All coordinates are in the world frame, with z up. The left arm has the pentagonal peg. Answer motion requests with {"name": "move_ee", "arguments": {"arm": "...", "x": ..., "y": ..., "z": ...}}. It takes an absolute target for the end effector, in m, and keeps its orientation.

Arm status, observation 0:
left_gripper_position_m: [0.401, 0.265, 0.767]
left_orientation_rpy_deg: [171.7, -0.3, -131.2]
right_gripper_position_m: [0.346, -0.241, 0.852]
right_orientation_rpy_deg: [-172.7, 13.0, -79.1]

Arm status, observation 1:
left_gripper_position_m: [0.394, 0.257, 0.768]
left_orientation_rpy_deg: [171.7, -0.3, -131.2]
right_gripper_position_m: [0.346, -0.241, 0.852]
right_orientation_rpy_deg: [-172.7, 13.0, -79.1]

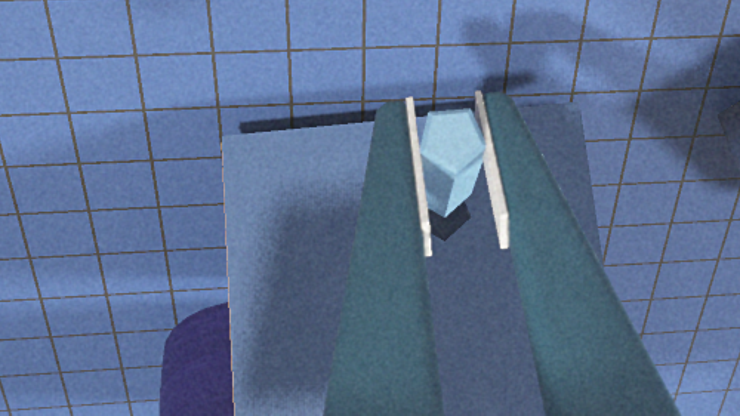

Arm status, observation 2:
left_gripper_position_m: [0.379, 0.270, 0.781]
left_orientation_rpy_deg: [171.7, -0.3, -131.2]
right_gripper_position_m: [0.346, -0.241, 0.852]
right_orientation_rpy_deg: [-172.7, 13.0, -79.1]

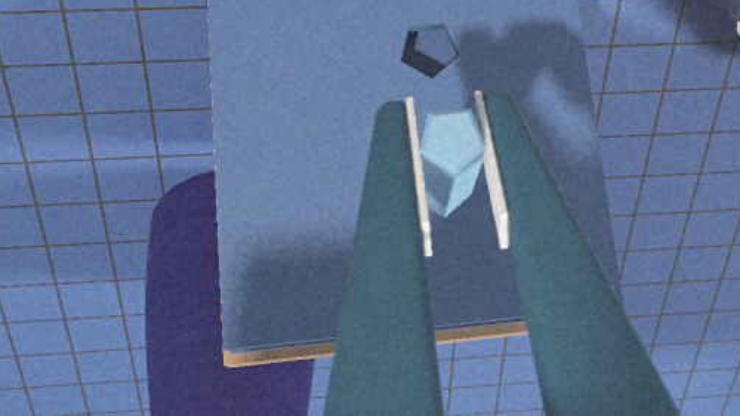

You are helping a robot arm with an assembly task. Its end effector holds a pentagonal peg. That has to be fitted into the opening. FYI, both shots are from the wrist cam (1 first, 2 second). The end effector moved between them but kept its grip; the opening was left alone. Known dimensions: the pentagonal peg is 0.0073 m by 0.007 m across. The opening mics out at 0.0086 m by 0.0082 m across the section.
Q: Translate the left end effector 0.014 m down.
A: {"name": "move_ee", "arguments": {"arm": "left", "x": 0.379, "y": 0.270, "z": 0.767}}
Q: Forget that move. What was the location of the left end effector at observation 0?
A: [0.401, 0.265, 0.767]
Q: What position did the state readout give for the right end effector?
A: [0.346, -0.241, 0.852]
